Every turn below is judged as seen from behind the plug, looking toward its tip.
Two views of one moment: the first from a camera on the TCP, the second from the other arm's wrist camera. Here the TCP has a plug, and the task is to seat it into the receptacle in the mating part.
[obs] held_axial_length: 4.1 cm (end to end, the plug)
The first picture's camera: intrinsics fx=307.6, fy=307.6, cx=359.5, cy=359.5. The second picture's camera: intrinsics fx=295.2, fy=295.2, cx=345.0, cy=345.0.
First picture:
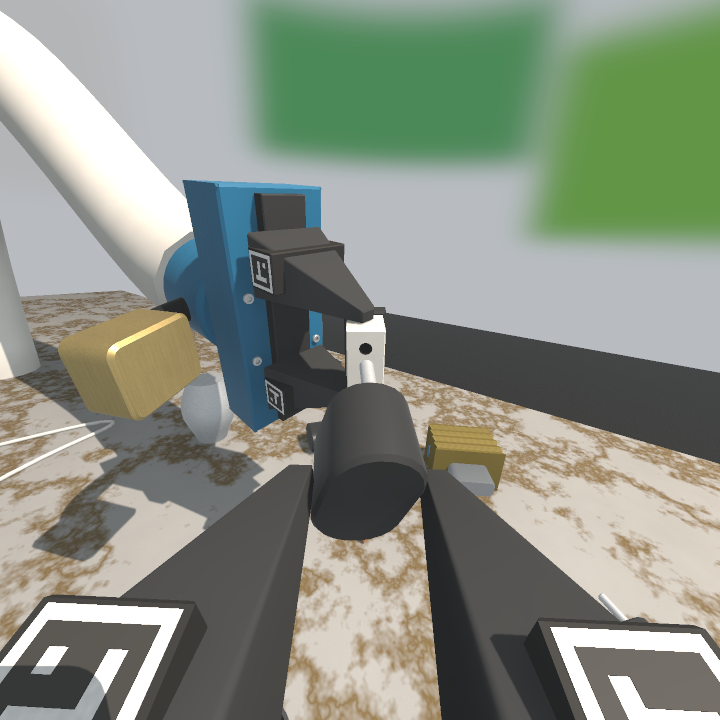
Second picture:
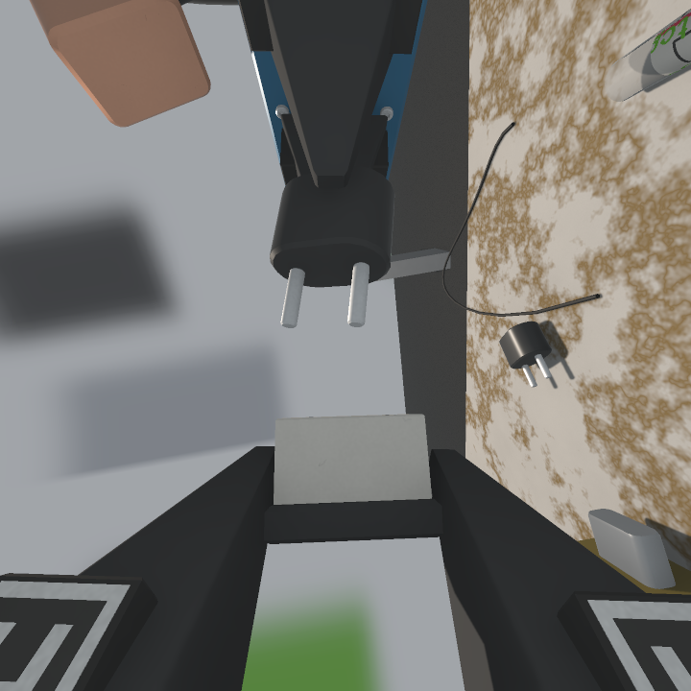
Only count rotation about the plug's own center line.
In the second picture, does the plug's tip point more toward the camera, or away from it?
Toward
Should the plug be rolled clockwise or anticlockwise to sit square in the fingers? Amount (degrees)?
Anticlockwise, 19 degrees
